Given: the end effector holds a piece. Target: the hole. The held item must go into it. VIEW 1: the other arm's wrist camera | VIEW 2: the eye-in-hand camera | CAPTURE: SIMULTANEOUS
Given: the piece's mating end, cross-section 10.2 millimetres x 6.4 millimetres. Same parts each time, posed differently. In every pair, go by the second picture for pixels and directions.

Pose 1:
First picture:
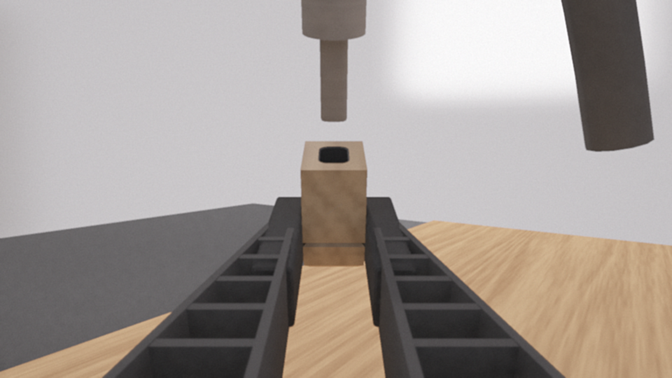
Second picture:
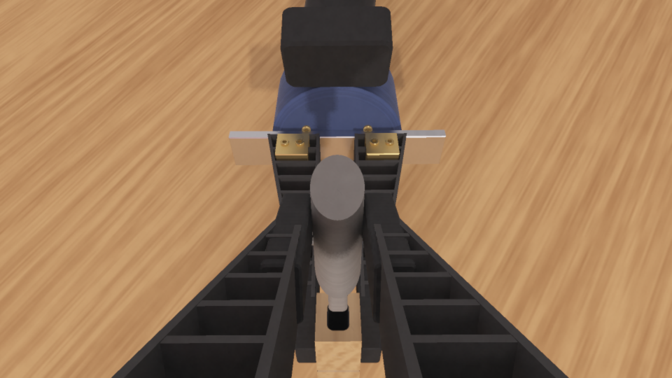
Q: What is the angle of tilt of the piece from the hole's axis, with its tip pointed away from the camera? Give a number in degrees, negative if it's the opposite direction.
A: 0
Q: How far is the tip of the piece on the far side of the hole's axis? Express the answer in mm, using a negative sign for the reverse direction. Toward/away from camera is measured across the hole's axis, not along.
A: 0

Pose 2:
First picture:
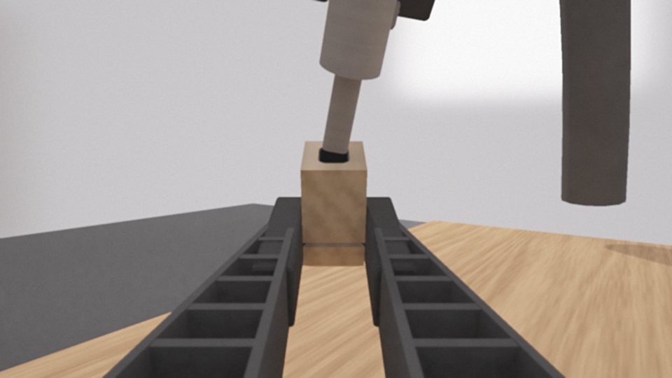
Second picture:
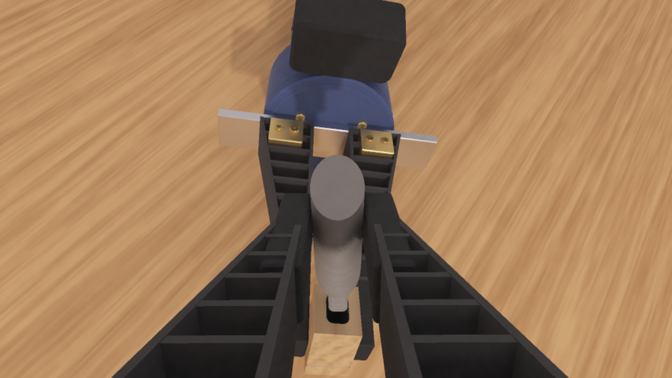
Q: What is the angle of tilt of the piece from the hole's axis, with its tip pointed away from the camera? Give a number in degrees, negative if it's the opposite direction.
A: 3
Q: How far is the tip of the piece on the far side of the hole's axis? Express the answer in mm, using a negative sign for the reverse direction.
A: 2
